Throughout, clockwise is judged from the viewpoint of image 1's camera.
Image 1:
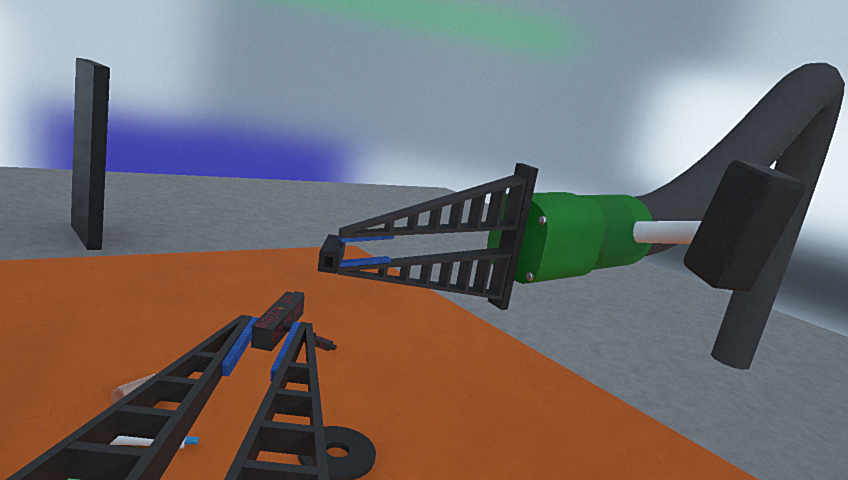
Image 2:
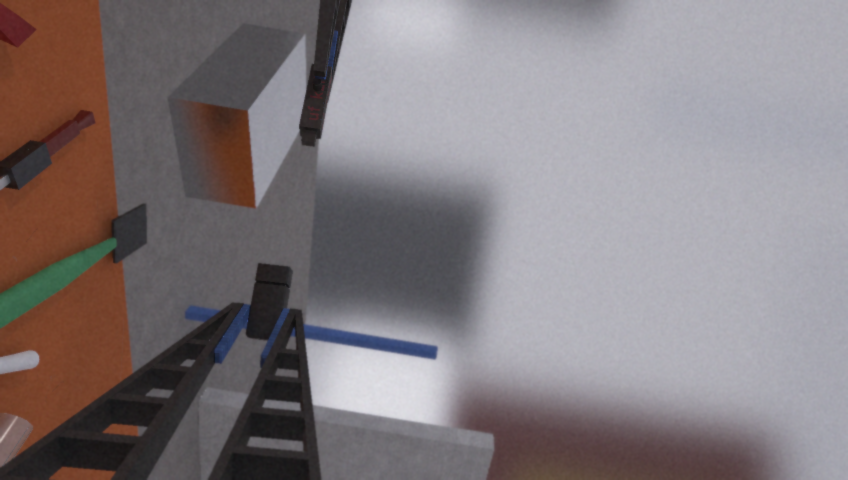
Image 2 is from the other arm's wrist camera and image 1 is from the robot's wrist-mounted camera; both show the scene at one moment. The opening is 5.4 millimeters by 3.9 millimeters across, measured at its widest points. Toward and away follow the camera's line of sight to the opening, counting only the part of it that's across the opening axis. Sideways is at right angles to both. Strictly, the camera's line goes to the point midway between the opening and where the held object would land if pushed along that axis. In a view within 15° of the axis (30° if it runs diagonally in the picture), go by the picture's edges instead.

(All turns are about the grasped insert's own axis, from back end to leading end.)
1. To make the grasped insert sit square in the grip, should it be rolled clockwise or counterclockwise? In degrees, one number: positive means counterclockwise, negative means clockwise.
0
